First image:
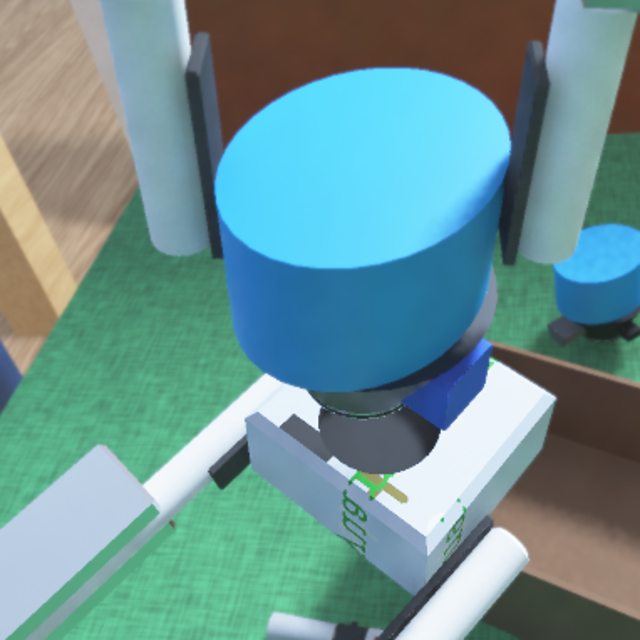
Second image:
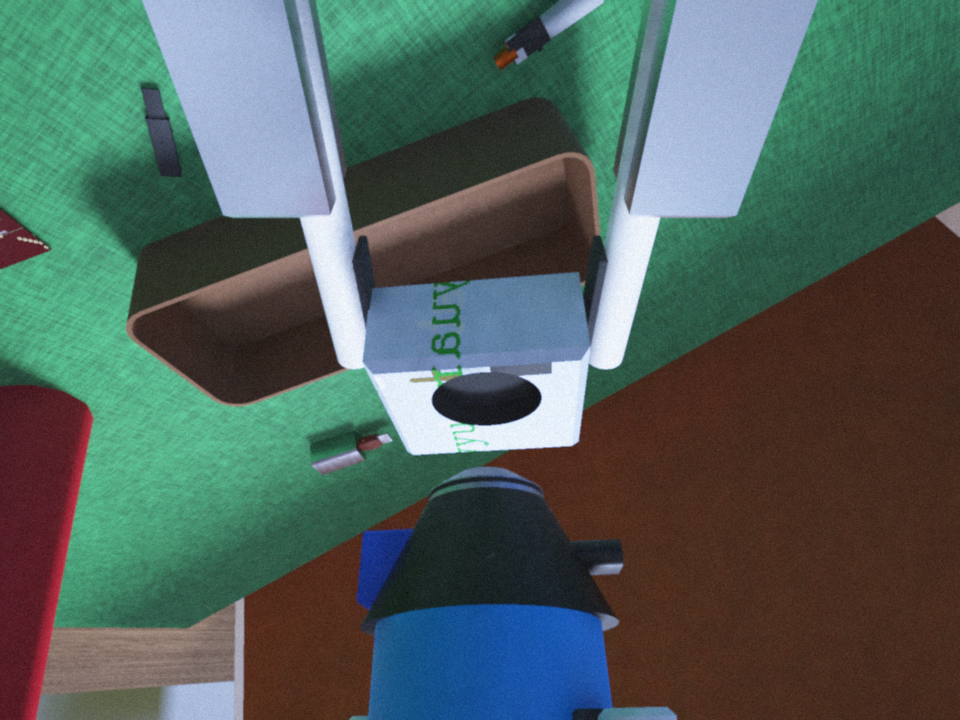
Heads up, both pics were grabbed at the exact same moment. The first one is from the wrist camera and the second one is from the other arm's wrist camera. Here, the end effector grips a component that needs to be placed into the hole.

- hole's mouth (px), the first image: (379,419)
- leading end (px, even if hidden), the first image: (362,379)
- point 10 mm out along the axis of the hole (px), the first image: (381,391)
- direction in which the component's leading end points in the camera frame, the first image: [-0.03, 0.70, 0.72]
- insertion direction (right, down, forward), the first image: [-0.03, 0.70, 0.72]
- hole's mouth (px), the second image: (486,401)
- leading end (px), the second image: (485,478)
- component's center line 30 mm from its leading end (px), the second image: (489,648)
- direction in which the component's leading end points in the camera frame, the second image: [-0.02, -0.84, 0.55]
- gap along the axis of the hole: 21.0 mm
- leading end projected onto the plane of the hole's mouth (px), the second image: (483,387)
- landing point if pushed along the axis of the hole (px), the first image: (360,441)
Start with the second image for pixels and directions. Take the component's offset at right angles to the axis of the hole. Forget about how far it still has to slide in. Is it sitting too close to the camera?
Yes
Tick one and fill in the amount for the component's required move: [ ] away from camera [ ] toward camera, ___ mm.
Away from camera, 6.5 mm
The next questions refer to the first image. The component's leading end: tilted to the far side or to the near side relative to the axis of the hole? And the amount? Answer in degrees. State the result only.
0°
